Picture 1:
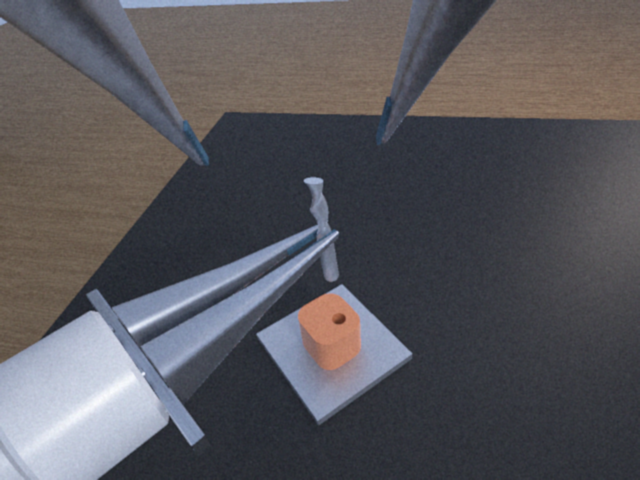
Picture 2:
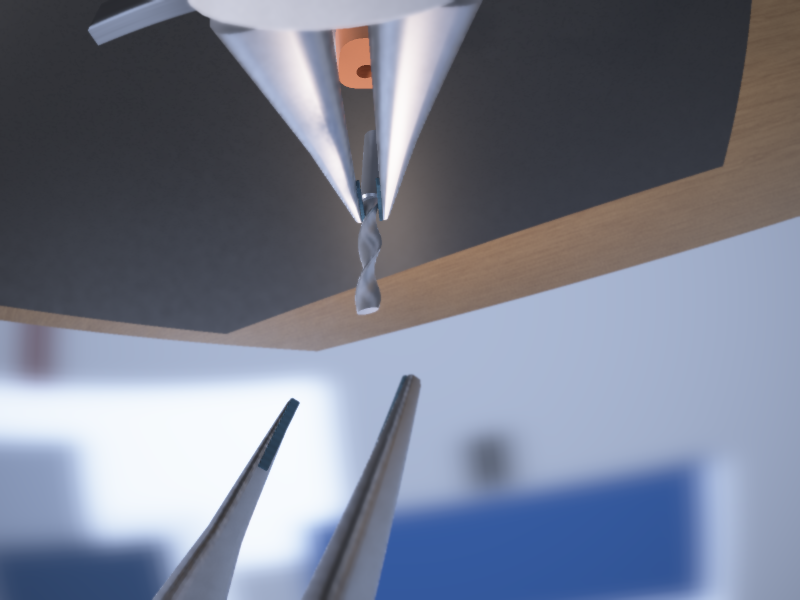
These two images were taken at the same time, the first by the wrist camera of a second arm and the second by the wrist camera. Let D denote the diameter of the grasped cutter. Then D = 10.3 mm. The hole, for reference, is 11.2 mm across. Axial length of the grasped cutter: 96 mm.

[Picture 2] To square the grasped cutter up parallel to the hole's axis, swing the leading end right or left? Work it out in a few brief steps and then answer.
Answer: Leading end at [374, 135]
50 mm back along its center line: [371, 213]
If it were straight, that would be at [386, 222]
The difference has a component of 13.8 px left
At about 2.24 px/mm, that's 13.8 / 2.24 = 6.2 mm
Its back end leans asin(6.2 / 50) = 7° that way, so its leading end points right
Answer: left
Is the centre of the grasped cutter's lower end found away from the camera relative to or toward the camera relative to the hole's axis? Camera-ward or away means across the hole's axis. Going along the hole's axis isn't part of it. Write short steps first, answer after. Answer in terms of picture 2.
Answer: Picture 2: leading end at [374, 135], hole at [365, 71]
Picture 1: leading end at [331, 275], hole at [338, 318]
Let g be the gap along the axis, d the offset away from picture 2's camera, and s the offset to the right in picture 2
s ≈ -0.1 mm
In picture 2 it looks 33.6 mm out along the axis: 0.7 g + 0.72 d = 33.6
In picture 1 it looks -2.5 mm across the axis (right is positive): 0.73 d - 0.68 s = -2.5
Solving: g = 51.6 mm, d = -3.5 mm
Answer: toward
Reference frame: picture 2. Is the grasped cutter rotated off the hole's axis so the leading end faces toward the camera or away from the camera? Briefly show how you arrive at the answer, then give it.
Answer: If it were straight, the grasped cutter would be seen about 53° from end-on
It's seen about 43° from end-on
Its back end leans 53 - 43 = 10° toward the camera, so its leading end points away from the camera
Answer: away
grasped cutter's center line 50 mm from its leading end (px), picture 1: [323, 233]
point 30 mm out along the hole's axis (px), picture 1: [336, 293]
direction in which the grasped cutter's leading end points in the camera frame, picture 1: [0.12, 0.59, 0.80]
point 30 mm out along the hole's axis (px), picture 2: [371, 108]
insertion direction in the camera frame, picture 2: [-0.13, -0.96, 0.25]
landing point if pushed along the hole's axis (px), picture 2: [365, 67]
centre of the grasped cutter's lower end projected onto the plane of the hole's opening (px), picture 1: [335, 321]
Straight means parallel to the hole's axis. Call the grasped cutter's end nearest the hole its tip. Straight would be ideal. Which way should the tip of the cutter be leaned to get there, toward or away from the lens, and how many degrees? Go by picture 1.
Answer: Toward the lens, 12°
